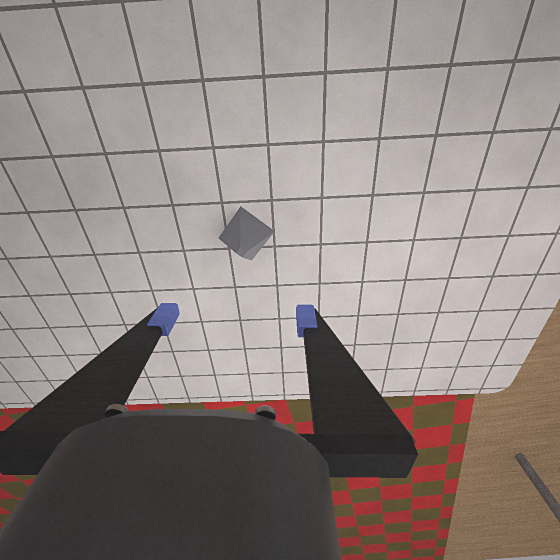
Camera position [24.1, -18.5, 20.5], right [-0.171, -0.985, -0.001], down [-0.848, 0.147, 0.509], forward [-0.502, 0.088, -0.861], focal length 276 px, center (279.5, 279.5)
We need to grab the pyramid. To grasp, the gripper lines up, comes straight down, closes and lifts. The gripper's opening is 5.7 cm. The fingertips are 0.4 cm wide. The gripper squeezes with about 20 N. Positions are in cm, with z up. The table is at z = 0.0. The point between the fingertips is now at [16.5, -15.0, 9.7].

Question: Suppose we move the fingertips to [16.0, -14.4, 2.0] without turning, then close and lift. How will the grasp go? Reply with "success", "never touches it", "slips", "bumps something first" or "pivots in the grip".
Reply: slips

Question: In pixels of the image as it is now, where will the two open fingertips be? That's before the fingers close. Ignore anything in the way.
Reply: [206, 252] and [283, 253]

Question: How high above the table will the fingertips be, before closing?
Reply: 2.0 cm

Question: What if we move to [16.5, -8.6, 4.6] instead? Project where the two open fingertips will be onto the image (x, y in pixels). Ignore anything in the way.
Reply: [111, 276] and [197, 277]

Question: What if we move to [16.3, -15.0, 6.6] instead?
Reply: [196, 279] and [293, 281]
